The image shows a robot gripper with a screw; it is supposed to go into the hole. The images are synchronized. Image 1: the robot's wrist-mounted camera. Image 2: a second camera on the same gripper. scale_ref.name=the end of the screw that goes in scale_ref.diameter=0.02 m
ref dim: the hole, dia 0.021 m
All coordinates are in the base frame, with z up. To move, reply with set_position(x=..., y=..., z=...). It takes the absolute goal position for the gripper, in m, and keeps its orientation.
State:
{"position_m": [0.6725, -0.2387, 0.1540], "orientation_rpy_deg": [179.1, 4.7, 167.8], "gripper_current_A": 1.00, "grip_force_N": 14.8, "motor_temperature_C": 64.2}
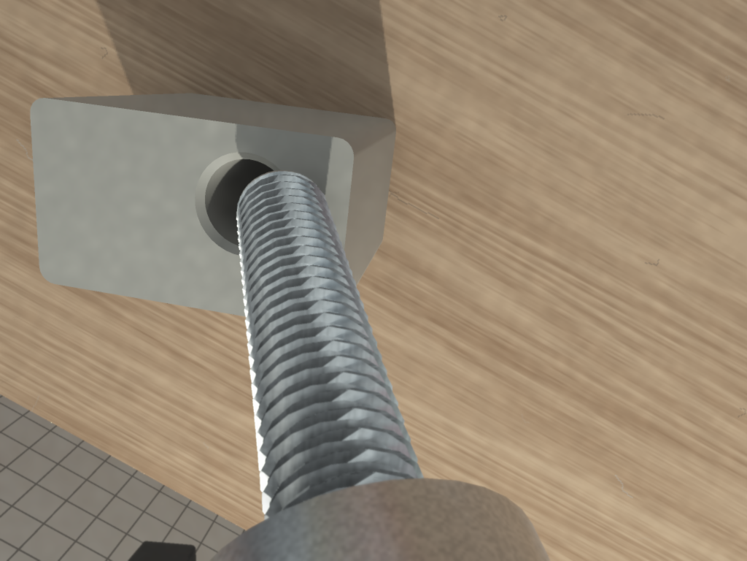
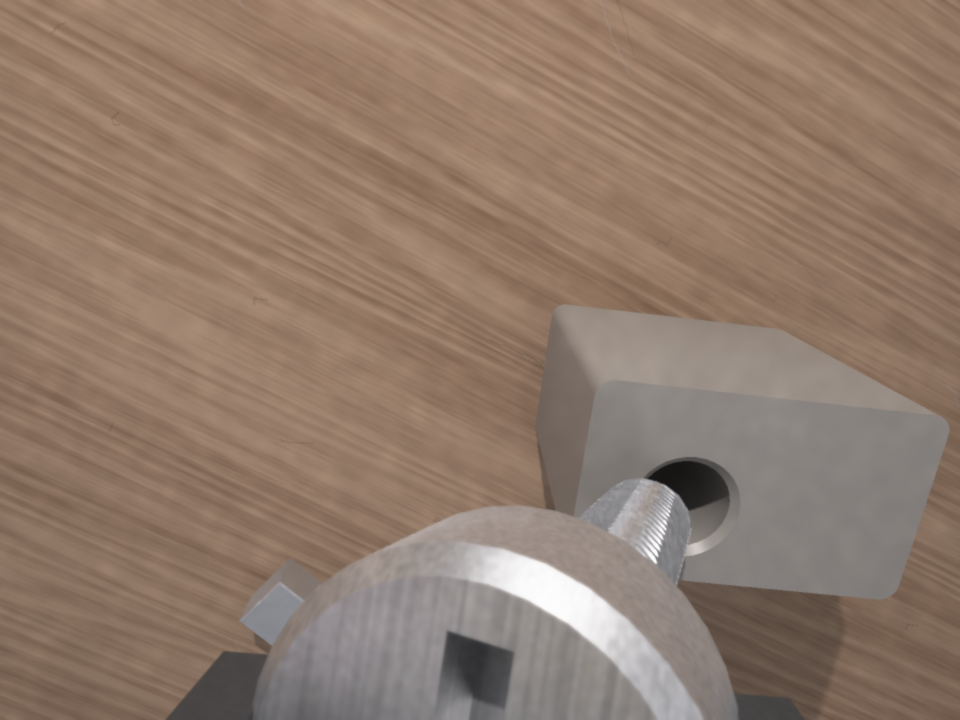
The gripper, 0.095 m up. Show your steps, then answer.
Now at [0.6725, -0.2387, 0.1540]
Move by [0.0000, 0.0000, 0.0950]
x: 0.6725 + 0.0000 = 0.6725
y: -0.2387 + 0.0000 = -0.2387
z: 0.1540 + 0.0950 = 0.2490
So: set_position(x=0.6725, y=-0.2387, z=0.2490)
